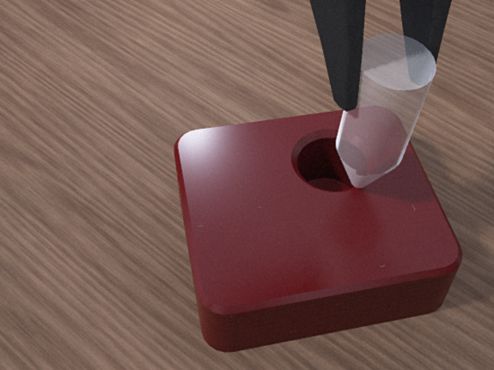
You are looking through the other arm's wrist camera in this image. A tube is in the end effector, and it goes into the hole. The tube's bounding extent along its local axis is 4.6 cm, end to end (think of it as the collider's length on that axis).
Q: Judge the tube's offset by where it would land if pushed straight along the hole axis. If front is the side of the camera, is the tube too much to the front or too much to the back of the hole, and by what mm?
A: Too much to the front, 8 mm.
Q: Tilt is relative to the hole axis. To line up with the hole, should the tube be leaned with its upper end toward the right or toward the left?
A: Its upper end should be leaned toward the left.
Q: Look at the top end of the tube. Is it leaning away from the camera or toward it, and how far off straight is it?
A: Toward the camera, 4 degrees
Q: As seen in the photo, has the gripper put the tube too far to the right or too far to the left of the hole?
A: It has put it too far to the right.
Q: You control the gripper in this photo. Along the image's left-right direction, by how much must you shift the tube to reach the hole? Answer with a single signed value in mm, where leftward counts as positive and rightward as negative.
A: +8 mm
